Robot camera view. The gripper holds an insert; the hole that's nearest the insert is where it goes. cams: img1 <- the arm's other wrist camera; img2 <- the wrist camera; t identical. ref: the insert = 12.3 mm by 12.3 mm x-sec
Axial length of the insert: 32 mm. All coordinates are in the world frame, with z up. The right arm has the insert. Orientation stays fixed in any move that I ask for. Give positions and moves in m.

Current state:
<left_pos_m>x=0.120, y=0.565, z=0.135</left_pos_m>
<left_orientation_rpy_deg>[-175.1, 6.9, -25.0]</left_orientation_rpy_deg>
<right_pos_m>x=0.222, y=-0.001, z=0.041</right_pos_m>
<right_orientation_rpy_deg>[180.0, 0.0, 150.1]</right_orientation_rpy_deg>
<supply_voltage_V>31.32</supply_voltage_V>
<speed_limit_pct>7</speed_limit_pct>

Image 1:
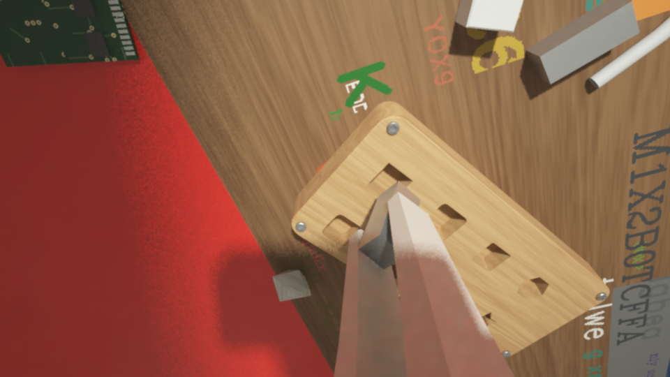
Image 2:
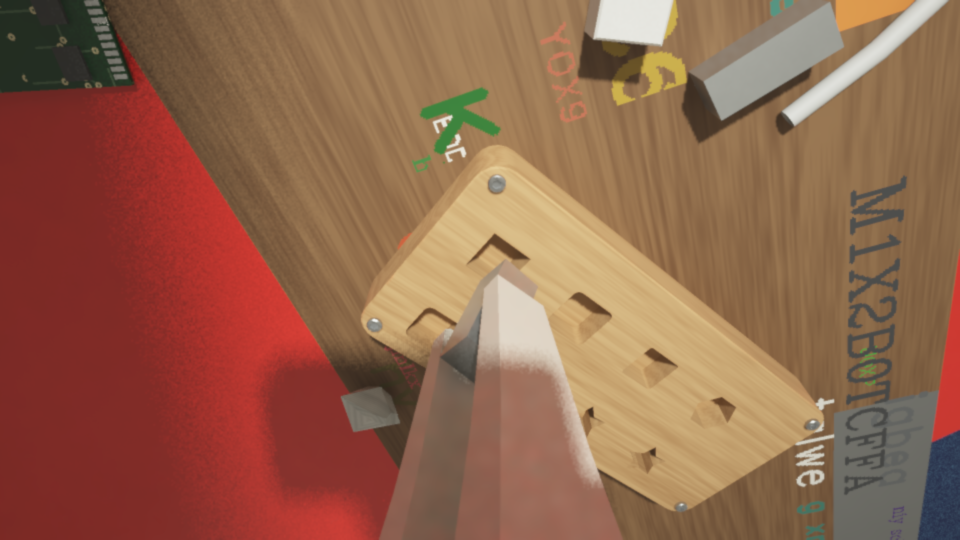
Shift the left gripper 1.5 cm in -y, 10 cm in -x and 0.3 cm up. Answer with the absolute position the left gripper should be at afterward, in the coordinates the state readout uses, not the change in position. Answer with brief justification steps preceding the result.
Now at x=0.120, y=0.565, z=0.135
Move by x=-0.100, y=-0.015, z=0.003
x: 0.120 - 0.100 = 0.020
y: 0.565 - 0.015 = 0.550
z: 0.135 + 0.003 = 0.138
Answer: x=0.020, y=0.550, z=0.138

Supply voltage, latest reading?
31.32 V

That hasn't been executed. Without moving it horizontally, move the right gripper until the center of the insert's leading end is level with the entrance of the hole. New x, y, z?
x=0.222, y=-0.001, z=0.032
